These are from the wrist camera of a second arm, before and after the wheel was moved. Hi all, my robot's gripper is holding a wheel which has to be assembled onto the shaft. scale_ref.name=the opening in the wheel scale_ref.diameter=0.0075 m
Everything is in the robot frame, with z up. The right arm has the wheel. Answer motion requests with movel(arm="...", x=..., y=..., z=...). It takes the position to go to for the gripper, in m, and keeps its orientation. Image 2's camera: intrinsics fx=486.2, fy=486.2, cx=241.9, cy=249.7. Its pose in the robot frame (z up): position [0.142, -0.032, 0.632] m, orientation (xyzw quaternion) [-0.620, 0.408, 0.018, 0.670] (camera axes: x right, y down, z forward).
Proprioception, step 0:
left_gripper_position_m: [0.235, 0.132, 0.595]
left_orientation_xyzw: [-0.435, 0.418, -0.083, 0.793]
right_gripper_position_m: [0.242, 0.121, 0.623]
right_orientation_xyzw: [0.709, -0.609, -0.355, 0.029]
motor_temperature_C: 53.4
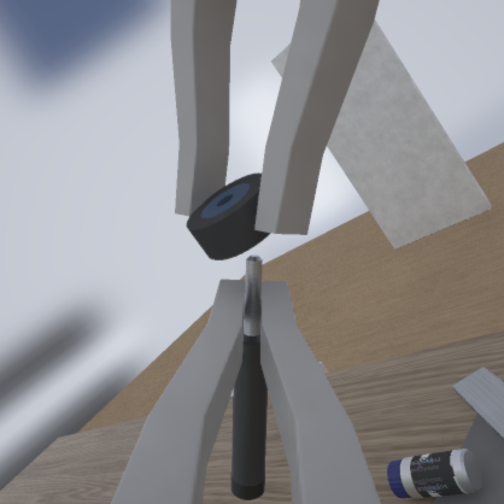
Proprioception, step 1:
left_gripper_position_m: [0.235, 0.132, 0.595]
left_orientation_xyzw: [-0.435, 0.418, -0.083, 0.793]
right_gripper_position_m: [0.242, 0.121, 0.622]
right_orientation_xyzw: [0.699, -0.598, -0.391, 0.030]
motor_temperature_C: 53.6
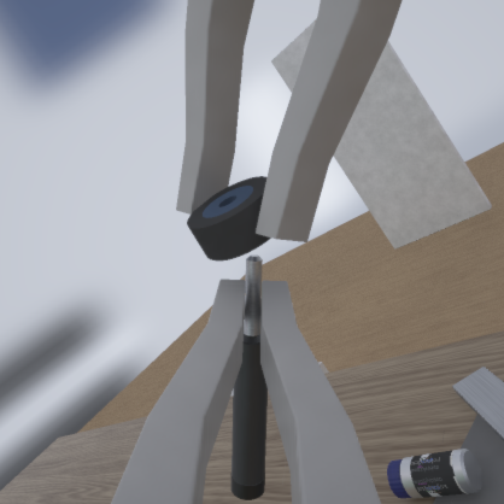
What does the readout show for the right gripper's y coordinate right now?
0.121

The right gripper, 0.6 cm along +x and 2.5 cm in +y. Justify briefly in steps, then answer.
Now at [0.242, 0.121, 0.622]
Move by [0.006, 0.025, 0.000]
x: 0.242 + 0.006 = 0.248
y: 0.121 + 0.025 = 0.146
z: 0.622 + 0.000 = 0.622
Final answer: movel(arm="right", x=0.248, y=0.146, z=0.622)

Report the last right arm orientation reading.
[0.699, -0.598, -0.391, 0.030]
